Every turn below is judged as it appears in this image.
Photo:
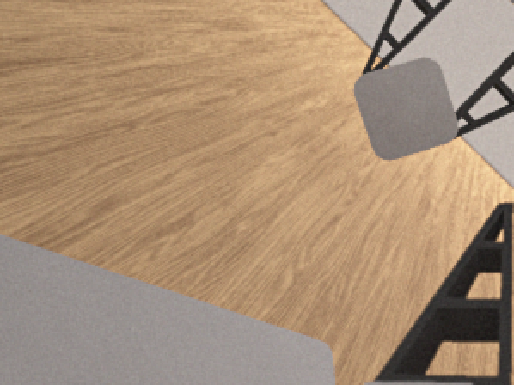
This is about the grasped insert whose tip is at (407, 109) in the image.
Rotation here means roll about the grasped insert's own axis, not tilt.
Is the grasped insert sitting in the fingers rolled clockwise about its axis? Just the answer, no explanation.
yes
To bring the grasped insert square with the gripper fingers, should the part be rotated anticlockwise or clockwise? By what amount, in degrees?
28.2 deg anticlockwise
